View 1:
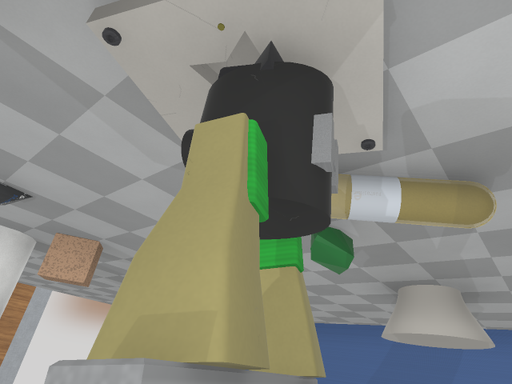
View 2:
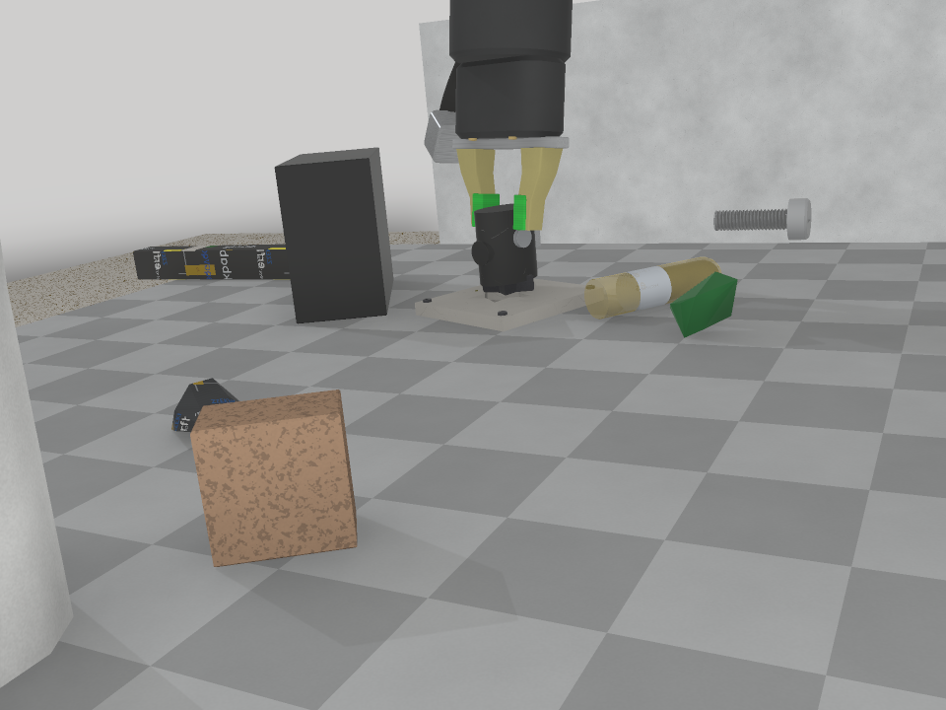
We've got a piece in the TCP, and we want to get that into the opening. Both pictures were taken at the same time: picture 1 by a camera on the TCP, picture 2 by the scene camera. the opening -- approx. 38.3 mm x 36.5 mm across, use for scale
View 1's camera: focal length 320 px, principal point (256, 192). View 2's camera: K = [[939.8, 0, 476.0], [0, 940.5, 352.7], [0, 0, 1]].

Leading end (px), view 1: (269, 83)
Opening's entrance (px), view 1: (247, 85)
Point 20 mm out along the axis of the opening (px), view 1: (238, 130)
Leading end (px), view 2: (510, 289)
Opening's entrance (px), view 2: (500, 294)
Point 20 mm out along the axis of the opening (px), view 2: (498, 261)
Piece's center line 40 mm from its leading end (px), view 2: (505, 224)
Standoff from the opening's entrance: 1 mm
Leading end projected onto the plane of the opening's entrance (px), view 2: (510, 291)
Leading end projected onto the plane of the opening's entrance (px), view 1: (270, 80)
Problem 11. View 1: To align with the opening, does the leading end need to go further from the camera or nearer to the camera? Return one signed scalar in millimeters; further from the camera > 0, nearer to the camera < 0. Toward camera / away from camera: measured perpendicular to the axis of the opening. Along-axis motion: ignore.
+4
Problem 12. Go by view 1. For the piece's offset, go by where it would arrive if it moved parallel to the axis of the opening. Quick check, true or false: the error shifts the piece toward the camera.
True
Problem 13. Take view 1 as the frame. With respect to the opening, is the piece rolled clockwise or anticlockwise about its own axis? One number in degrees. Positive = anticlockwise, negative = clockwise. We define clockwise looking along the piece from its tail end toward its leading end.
0.0
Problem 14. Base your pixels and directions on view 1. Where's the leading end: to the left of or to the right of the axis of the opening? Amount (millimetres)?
Right, 7 mm
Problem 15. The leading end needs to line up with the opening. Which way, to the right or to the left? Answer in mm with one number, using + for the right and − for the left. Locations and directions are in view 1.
-7
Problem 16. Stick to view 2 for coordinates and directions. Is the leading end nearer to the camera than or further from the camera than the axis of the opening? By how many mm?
Further, 6 mm
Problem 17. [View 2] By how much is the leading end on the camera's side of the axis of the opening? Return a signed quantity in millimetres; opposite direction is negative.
-6
